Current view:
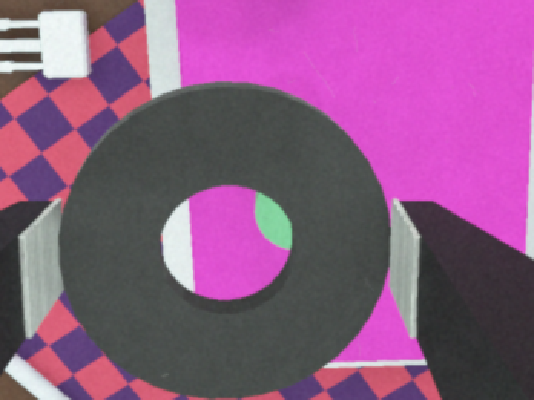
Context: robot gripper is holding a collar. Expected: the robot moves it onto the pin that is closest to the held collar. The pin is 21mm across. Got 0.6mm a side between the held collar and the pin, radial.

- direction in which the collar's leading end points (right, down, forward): [-0.10, -0.25, 0.96]
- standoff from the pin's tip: 65.8 mm
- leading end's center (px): (226, 238)

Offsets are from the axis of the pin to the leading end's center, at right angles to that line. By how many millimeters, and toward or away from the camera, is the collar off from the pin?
17.5 mm toward the camera.
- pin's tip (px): (296, 210)

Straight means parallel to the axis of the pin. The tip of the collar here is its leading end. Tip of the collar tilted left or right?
Left

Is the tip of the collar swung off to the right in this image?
No.
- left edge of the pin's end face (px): (255, 211)
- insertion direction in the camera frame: [0.00, -0.26, 0.97]
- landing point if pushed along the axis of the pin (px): (239, 143)
